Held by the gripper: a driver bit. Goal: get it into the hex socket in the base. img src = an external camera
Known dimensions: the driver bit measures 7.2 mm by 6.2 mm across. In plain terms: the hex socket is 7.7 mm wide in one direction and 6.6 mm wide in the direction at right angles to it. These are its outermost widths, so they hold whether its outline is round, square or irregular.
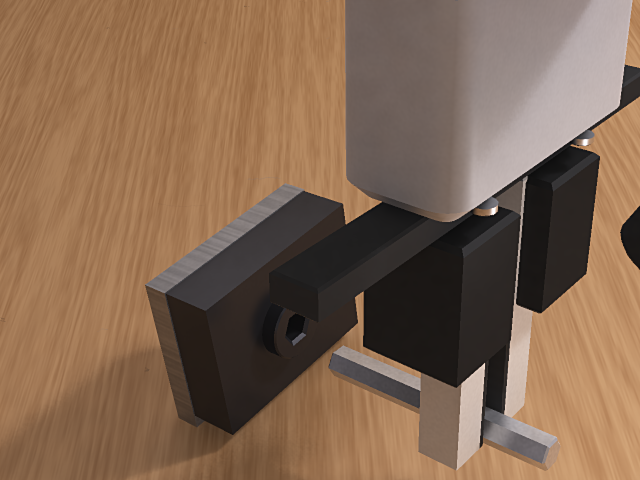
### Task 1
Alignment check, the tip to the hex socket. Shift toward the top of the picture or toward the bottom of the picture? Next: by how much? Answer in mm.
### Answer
Up, 3 mm
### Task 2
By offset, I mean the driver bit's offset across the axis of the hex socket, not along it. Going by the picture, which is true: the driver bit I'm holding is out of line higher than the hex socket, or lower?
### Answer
lower
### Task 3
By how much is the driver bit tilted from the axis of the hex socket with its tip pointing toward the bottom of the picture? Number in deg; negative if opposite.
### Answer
-1
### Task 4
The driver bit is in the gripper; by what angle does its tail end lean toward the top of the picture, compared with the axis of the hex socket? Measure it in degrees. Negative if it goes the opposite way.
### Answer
-1
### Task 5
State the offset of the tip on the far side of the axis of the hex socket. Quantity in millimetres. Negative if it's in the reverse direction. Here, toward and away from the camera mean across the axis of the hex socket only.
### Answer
-3
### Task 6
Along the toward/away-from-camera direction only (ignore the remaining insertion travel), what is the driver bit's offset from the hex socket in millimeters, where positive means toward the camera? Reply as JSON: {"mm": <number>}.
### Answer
{"mm": 3}
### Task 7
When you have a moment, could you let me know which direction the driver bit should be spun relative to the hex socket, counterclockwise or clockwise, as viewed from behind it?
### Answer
Counterclockwise
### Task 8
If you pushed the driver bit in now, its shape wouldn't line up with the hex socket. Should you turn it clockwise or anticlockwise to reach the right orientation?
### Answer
Turn it anticlockwise.
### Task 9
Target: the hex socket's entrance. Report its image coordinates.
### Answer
[297, 326]
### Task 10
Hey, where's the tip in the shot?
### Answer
[337, 359]
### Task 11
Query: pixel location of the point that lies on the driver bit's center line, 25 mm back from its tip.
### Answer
[429, 400]
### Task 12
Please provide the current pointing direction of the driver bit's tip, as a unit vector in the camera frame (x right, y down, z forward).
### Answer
[-0.77, -0.28, 0.58]
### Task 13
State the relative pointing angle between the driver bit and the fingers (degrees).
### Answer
89°
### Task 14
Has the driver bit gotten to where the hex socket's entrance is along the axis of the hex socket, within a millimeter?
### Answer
No
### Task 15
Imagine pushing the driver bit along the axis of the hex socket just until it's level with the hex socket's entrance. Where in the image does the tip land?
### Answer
[285, 337]
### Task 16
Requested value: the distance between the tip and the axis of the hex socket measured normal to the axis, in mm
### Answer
5 mm
